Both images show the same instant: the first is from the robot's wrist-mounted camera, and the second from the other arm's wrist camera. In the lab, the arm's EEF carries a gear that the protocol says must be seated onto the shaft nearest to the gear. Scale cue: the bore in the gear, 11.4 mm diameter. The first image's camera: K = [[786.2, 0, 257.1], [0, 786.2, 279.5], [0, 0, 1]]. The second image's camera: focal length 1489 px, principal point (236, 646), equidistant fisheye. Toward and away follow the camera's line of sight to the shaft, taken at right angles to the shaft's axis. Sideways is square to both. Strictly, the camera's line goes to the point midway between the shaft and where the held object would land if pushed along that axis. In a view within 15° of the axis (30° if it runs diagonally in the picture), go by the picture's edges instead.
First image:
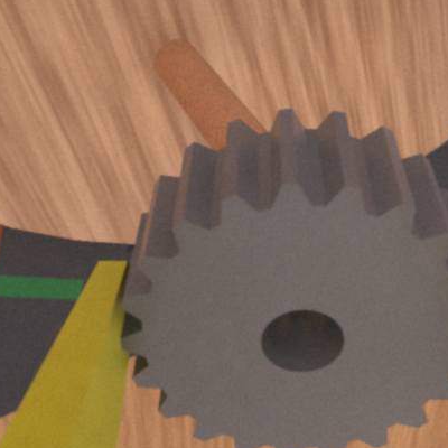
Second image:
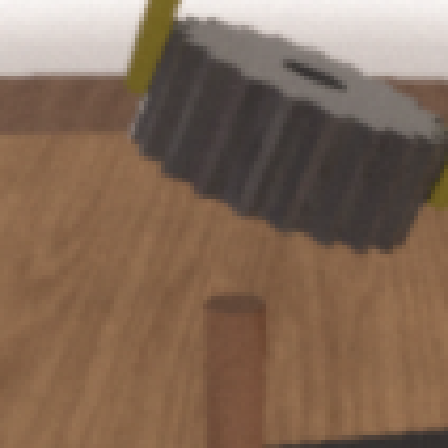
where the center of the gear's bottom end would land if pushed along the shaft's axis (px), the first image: (246, 186)
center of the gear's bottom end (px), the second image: (268, 183)
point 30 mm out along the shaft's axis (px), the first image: (351, 281)
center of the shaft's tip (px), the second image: (234, 303)
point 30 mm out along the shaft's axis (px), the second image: (234, 138)
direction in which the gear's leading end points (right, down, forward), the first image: [0.00, -0.61, 0.79]
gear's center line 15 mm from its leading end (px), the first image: (301, 316)
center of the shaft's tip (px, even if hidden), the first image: (276, 187)
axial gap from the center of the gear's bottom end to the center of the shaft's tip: 22.4 mm
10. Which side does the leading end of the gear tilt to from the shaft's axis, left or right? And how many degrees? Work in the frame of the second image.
22 deg left
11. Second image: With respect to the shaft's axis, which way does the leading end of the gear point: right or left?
left
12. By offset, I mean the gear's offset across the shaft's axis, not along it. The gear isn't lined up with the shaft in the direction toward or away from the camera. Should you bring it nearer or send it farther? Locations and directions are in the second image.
Farther
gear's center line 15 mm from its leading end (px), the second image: (302, 104)
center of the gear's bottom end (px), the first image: (297, 255)
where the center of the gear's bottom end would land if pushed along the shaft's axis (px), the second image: (267, 306)
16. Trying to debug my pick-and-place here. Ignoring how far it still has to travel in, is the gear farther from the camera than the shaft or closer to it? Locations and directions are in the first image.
Closer
